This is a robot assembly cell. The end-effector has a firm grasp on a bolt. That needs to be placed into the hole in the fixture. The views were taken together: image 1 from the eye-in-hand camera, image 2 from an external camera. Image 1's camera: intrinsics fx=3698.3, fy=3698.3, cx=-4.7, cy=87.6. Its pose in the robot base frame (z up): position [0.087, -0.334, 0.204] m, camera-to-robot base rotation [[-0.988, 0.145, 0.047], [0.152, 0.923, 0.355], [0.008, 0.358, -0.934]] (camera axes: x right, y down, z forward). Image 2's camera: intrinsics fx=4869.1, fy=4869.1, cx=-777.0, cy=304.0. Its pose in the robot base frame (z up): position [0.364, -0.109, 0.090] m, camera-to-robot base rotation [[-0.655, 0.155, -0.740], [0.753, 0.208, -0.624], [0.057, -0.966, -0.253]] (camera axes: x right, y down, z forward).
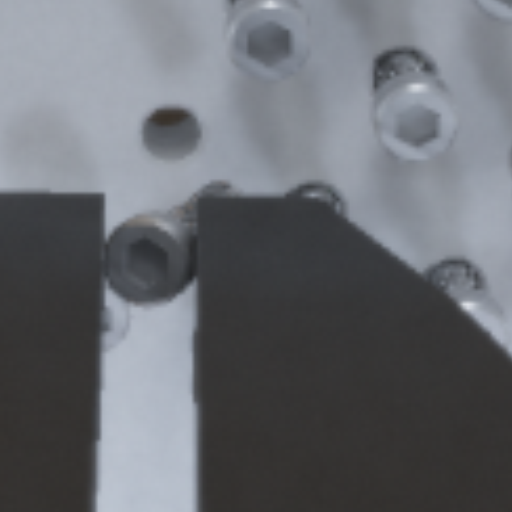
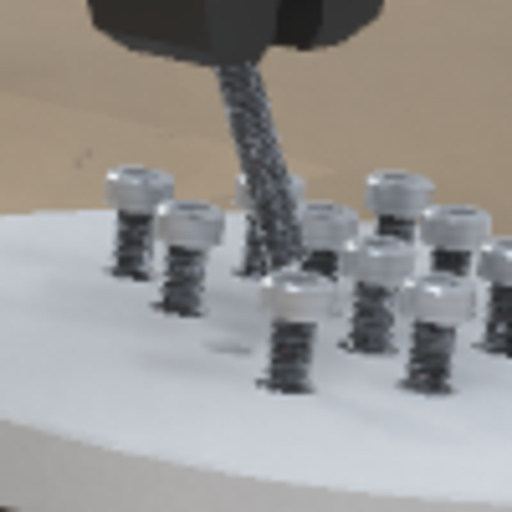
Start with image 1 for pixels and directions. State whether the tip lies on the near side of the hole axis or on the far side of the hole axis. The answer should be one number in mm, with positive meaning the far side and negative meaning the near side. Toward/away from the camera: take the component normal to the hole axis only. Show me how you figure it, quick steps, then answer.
Image 1: tip at [222, 206], hole at [171, 136]
Image 2: tip at [288, 261], hole at [231, 346]
Let g be the gap along the axis, d the offset away from image 1's camera, and s the offset to the right in image 1
s ≈ 2.2 mm
In image 1 it looks 4.2 mm out along the axis: 0.37 g + 0.93 d - 0.01 s = 4.2
In image 2 it looks 5.9 mm out along the axis: 0.97 g - 0.11 d + 0.22 s = 5.9
Solving: g = 5.8 mm, d = 2.2 mm
Final answer: 2.2
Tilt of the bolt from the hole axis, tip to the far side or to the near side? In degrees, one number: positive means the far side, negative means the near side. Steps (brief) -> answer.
Tip at [222, 206]
10 mm back along its center line: [181, 236]
If it were straight, that would be at [234, 280]
The difference has a component of 45.9 px to the near side
At about 17.47 px/mm, that's 45.9 / 17.47 = 2.6 mm
Its rear end leans asin(2.6 / 10) = 15° that way, so its tip points to the far side
Final answer: 15
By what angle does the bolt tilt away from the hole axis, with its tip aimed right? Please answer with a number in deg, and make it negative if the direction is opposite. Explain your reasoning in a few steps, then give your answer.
Tip at [222, 206]
10 mm back along its center line: [181, 236]
If it were straight, that would be at [234, 280]
The difference has a component of 46.3 px left
At about 19.1 px/mm, that's 46.3 / 19.1 = 2.4 mm
Its rear end leans asin(2.4 / 10) = 14° that way, so its tip points right
Final answer: 14
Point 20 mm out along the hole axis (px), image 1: [192, 280]
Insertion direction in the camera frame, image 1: [-0.01, -0.36, 0.93]
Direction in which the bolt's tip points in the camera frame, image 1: [0.27, -0.13, 0.95]
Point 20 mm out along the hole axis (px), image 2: [265, 44]
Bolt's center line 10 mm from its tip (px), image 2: [250, 118]
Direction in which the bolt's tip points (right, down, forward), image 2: [0.30, 0.92, 0.25]
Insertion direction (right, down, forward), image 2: [-0.06, 0.97, 0.25]
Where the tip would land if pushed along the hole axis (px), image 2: [278, 348]
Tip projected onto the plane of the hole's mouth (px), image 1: [215, 166]
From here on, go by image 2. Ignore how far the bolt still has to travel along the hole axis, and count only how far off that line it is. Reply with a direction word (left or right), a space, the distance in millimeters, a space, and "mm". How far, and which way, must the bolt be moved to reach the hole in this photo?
left 3.0 mm
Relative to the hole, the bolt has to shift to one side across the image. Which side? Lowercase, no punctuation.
left
